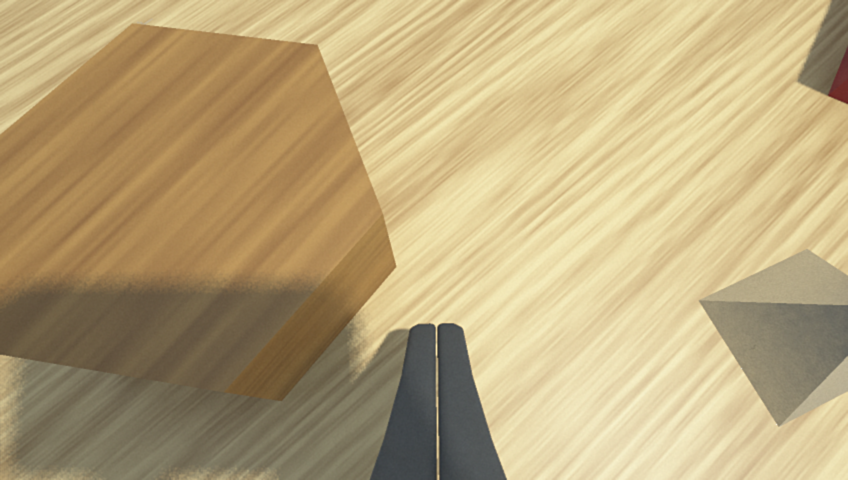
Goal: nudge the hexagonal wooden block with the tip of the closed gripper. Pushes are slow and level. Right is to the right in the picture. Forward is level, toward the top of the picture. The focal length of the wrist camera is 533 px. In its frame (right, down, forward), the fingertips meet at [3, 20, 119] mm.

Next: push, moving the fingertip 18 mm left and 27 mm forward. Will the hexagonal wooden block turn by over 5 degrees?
Yes

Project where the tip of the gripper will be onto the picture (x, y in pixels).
[359, 215]

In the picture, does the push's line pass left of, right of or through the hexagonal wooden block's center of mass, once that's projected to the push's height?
Right of it

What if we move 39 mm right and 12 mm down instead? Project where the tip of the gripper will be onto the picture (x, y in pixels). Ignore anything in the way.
[597, 337]
